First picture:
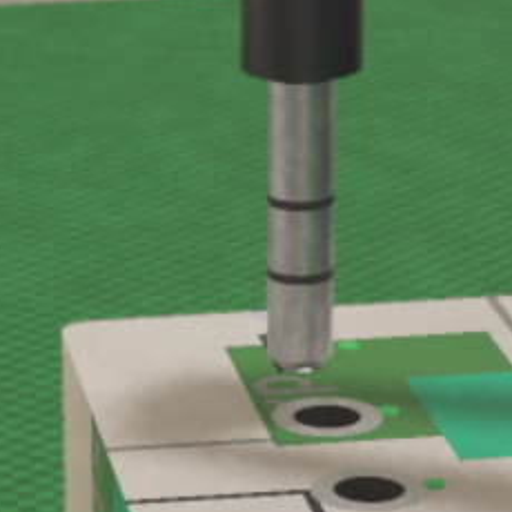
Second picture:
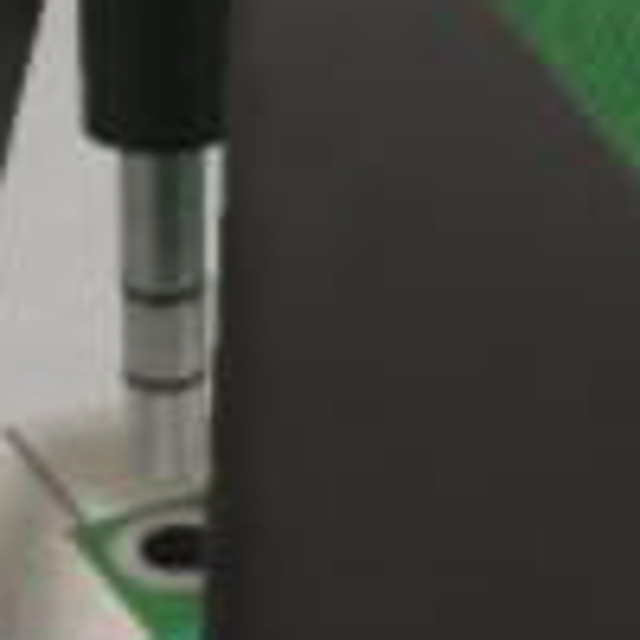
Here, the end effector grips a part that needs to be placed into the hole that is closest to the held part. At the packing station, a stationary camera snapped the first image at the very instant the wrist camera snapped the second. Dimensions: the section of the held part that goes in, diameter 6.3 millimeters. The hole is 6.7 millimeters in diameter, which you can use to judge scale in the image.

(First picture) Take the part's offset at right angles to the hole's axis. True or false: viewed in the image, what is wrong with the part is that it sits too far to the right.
False
